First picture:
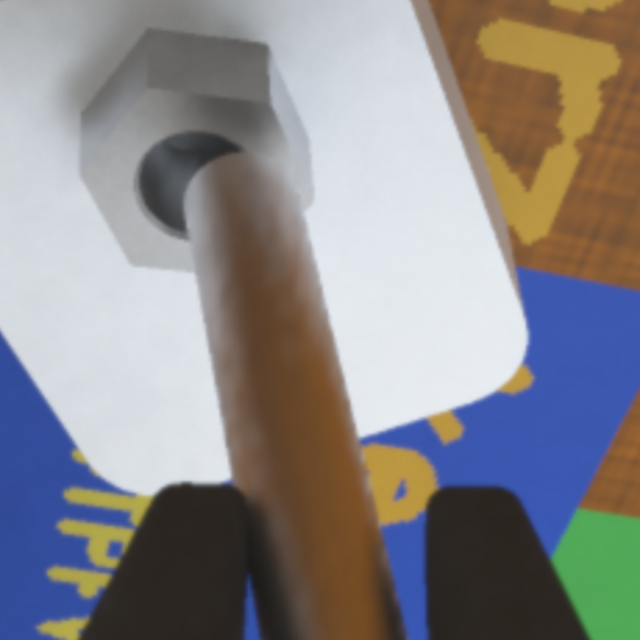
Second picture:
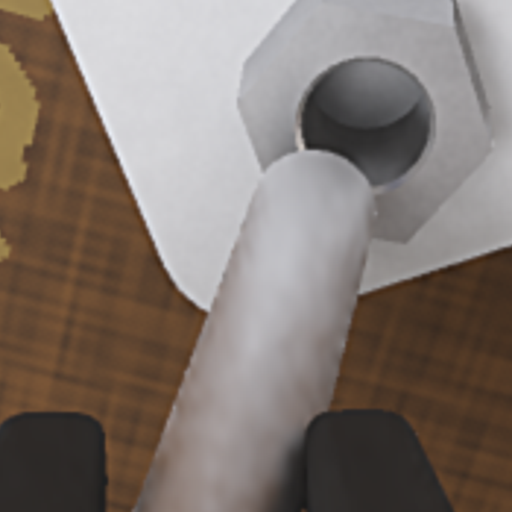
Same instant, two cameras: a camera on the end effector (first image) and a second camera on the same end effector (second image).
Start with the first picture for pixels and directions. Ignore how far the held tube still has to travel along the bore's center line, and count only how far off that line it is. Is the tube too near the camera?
Yes
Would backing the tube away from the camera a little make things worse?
No
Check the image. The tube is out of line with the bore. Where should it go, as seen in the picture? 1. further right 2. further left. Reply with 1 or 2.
2
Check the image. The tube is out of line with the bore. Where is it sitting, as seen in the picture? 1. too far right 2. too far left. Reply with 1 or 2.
1
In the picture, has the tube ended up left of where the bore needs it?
No
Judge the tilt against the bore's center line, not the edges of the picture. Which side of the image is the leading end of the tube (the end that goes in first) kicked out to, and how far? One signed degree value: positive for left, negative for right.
6°
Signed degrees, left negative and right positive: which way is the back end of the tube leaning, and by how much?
+6°
